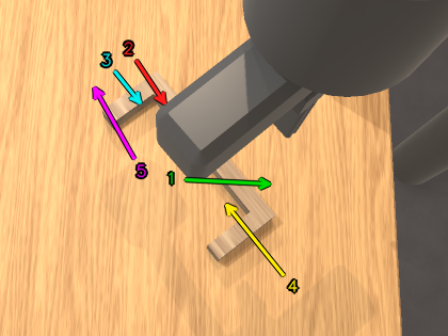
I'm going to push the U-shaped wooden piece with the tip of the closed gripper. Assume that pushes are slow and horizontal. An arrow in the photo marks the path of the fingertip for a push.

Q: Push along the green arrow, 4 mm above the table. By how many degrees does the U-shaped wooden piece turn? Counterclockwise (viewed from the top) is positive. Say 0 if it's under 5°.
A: 16
